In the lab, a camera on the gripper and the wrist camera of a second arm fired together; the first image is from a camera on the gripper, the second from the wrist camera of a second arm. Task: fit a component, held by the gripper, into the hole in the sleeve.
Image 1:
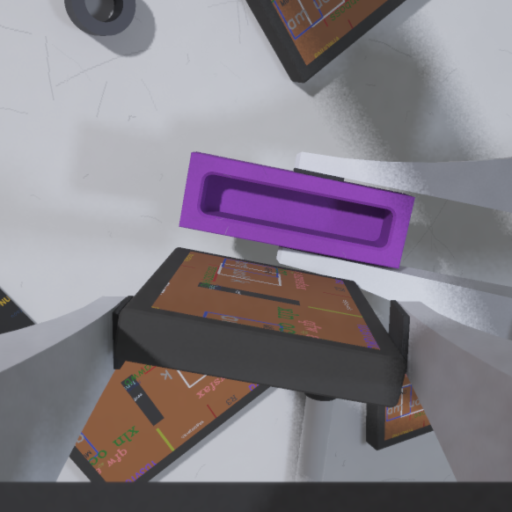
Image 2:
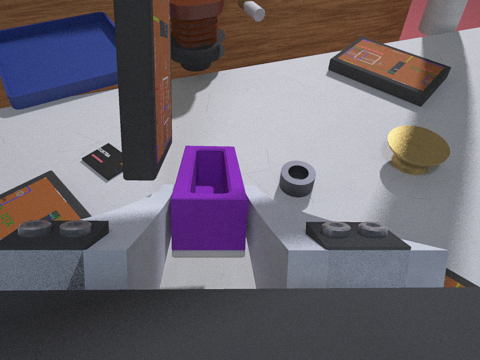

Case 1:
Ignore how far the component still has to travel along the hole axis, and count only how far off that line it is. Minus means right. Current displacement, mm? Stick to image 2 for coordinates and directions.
26 mm
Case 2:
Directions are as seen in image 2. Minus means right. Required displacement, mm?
-26 mm
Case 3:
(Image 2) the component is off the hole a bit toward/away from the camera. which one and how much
away, 9 mm
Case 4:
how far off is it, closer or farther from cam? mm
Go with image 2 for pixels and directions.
farther, 9 mm
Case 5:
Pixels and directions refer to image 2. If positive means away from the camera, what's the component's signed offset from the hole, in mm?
+9 mm
